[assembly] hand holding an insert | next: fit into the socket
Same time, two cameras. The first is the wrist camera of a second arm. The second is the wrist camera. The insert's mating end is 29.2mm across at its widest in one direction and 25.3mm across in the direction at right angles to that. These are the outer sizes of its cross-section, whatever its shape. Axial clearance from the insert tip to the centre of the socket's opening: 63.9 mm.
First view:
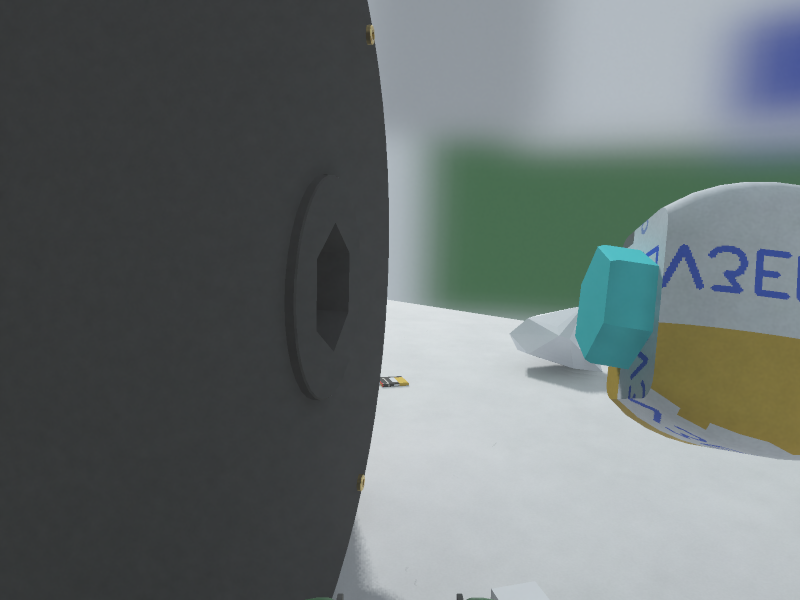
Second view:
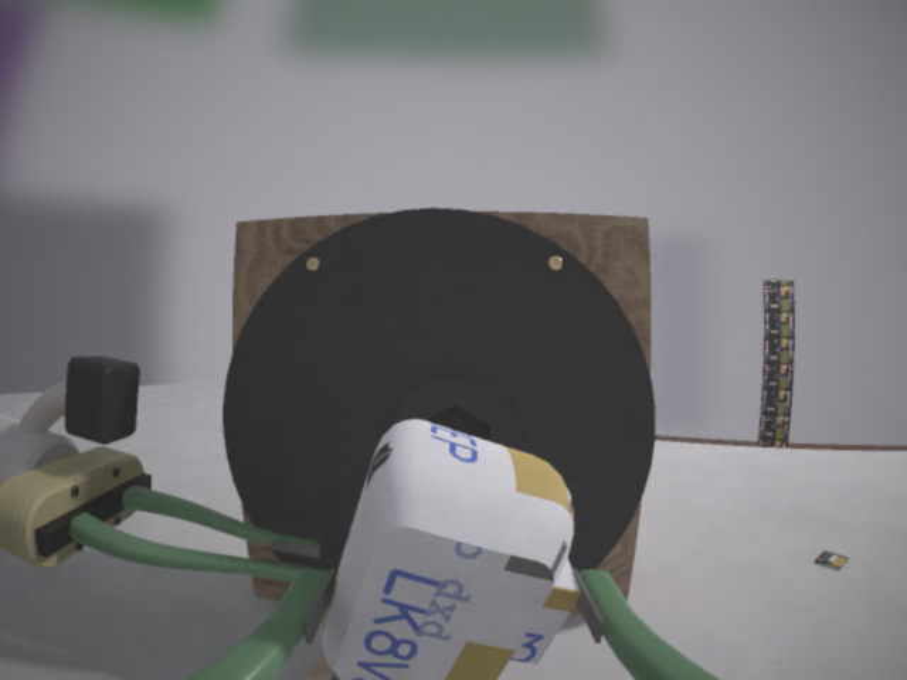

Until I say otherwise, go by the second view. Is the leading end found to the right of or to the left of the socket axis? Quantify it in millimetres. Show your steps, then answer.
Leading end at (442, 497), socket at (454, 444)
Gap along the axis ≈ 63.9 mm
Pushed straight in, it lands at (452, 444)
Its miss has a component of 2.1 px to the left
Scale that way ≈ 2.39 px/mm
Offset = 2.1 / 2.39 = 0.9 mm
Answer: left, 0.9 mm
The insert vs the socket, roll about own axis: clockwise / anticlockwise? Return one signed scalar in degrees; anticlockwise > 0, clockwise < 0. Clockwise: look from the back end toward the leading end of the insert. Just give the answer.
-19
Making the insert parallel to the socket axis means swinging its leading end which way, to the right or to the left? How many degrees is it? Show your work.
Leading end at (442, 497)
50 mm back along its center line: (436, 613)
If it were straight, that would be at (424, 589)
The difference has a component of 11.1 px to the right
At about 5.37 px/mm, that's 11.1 / 5.37 = 2.1 mm
Its back end leans asin(2.1 / 50) = 2° that way, so its leading end points to the left
Answer: right, 2°
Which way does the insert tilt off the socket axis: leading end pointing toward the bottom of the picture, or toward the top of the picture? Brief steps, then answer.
Leading end at (442, 497)
50 mm back along its center line: (436, 613)
If it were straight, that would be at (424, 589)
The difference has a component of 24.7 px toward the bottom of the picture
At about 4.27 px/mm, that's 24.7 / 4.27 = 5.8 mm
Its back end leans asin(5.8 / 50) = 7° that way, so its leading end points toward the top of the picture
Answer: up
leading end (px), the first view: (591, 301)
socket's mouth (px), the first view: (334, 288)
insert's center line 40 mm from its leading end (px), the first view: (766, 329)
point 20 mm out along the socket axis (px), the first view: (410, 292)
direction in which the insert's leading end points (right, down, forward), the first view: [-0.98, -0.16, 0.10]
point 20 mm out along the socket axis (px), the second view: (452, 457)
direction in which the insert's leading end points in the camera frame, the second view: [0.00, -0.13, 0.99]
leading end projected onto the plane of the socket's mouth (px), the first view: (333, 288)
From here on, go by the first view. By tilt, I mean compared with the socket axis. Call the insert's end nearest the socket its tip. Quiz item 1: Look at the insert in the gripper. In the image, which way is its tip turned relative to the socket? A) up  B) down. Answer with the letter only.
A
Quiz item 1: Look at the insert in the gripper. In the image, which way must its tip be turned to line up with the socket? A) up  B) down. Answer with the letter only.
B
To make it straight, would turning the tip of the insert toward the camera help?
No
